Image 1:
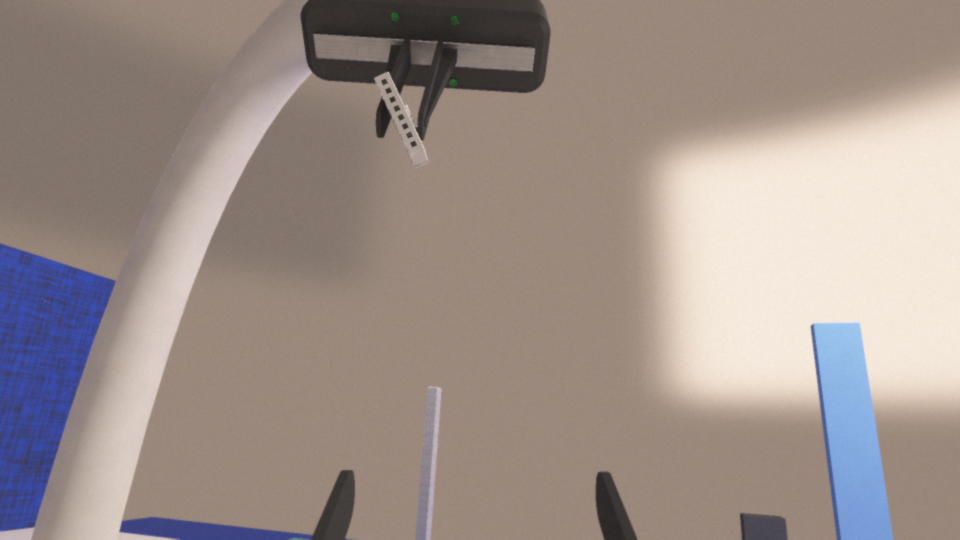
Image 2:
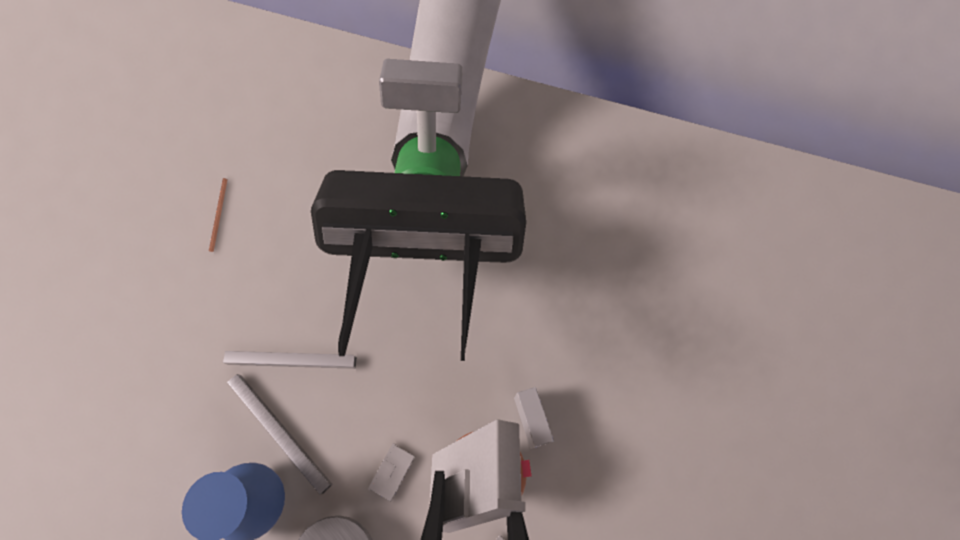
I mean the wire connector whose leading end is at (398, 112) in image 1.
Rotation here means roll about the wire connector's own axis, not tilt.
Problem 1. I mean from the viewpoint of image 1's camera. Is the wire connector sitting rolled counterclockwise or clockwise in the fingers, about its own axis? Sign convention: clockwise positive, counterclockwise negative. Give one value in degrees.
-28

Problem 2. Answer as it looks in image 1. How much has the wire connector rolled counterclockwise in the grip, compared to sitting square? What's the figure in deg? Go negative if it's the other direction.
28

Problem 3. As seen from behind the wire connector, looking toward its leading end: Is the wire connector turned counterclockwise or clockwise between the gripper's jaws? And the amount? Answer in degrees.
Clockwise, 28°

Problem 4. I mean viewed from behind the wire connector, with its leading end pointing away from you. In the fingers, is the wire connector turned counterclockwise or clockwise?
Clockwise
